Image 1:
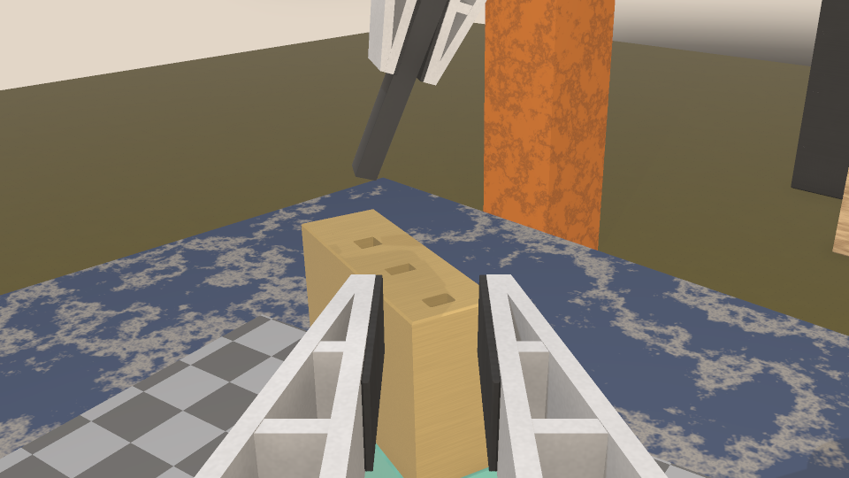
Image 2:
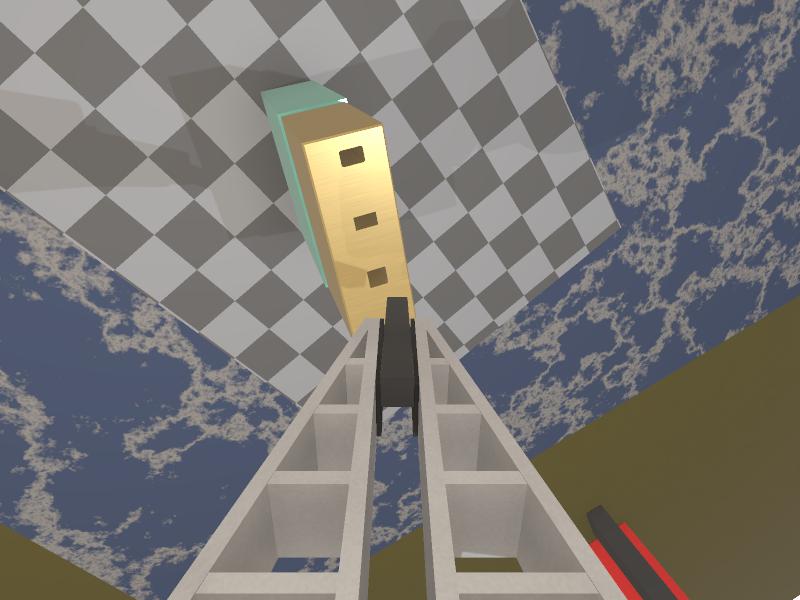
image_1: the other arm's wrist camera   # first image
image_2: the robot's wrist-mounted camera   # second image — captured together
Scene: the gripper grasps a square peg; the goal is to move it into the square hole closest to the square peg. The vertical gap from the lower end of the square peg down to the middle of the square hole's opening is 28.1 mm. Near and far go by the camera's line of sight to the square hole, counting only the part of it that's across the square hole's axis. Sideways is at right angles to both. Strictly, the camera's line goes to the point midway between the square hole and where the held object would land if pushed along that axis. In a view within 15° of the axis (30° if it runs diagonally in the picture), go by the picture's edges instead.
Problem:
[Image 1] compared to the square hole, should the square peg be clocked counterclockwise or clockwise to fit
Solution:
counterclockwise
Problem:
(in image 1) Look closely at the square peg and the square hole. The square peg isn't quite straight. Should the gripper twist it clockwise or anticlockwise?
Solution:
anticlockwise
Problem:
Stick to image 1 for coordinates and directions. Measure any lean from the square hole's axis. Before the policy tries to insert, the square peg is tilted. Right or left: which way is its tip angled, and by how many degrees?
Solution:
Left, 21.0 degrees
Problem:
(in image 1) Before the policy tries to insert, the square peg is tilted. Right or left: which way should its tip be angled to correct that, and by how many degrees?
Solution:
Right, 21.0 degrees
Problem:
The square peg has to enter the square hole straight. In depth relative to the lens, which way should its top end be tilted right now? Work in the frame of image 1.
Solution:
Away from the lens
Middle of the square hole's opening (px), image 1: (367,242)
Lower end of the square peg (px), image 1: (363,173)
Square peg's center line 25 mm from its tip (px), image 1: (386,114)
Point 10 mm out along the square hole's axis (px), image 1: (366,218)
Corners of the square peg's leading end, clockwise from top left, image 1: (351,164), (372,169), (376,181), (355,176)
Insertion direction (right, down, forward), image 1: [0.02, 0.92, 0.40]
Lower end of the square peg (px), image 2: (397,306)
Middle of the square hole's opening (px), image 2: (377,277)
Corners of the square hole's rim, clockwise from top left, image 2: (366,271), (385,266), (388,282), (370,288)
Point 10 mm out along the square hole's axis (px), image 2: (384,287)
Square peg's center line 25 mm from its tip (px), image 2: (397,324)
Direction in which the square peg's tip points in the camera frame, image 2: [0.00, -0.24, 0.97]
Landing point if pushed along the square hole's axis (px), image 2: (377,277)
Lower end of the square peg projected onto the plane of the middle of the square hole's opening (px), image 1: (367,242)
